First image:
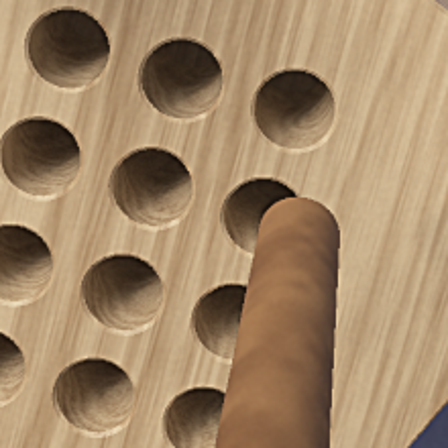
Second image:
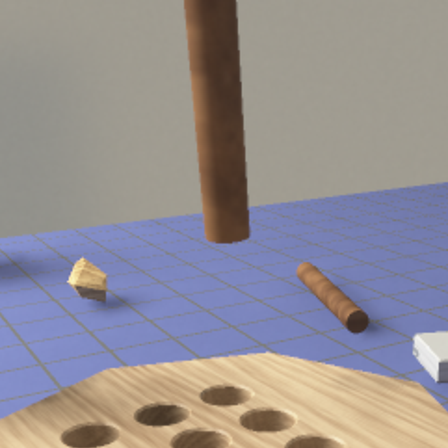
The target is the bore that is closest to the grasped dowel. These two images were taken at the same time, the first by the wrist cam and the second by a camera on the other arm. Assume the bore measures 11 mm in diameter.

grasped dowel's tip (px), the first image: [299, 235]
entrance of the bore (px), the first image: [294, 111]
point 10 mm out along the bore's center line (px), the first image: [295, 136]
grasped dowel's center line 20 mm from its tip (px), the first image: [286, 337]
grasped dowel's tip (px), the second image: [227, 236]
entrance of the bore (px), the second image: [227, 394]
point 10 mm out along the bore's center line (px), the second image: [224, 351]
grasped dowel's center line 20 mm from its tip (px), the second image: [219, 124]
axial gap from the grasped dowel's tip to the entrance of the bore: 33.9 mm
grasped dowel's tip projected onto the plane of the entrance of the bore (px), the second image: [236, 397]
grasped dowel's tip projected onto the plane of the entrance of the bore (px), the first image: [295, 129]
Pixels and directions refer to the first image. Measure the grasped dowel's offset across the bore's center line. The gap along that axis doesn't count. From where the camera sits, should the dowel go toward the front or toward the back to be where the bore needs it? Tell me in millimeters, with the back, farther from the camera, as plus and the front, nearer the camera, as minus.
-2.6 mm
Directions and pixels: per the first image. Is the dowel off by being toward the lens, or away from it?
Away from the lens, 2.6 mm.
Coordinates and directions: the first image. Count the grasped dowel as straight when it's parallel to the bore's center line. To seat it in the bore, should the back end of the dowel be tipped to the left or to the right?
right
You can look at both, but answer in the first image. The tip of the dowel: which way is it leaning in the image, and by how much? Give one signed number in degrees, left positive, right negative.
-4°
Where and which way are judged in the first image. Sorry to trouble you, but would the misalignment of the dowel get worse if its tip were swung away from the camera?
No
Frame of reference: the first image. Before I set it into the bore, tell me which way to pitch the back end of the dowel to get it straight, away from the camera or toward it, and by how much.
Toward the camera by 2°
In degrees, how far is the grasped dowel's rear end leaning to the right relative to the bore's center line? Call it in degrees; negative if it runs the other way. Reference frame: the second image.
-1
